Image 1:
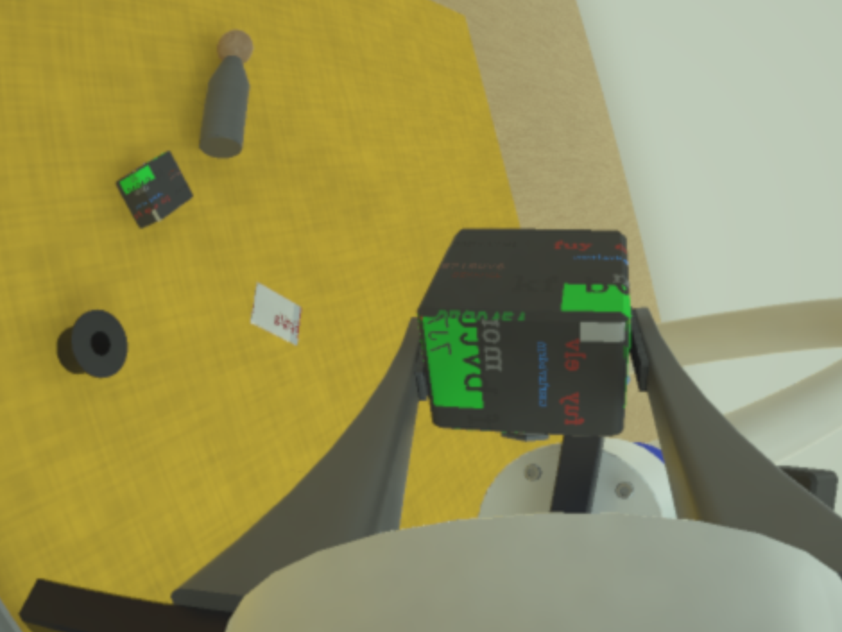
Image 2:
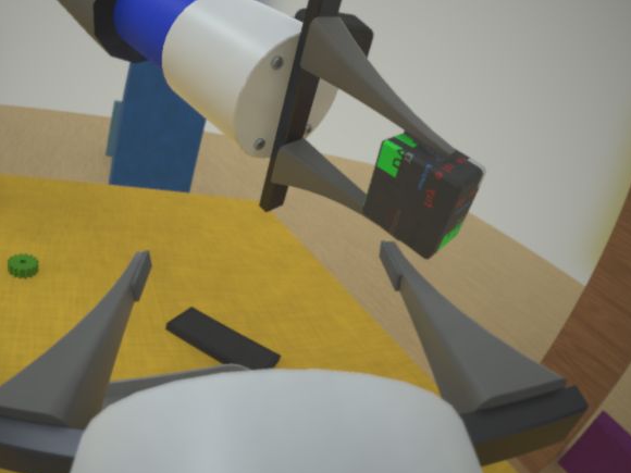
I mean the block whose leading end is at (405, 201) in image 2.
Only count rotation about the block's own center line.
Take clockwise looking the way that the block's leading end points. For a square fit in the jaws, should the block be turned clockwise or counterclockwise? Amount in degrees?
Counterclockwise, 7 deg
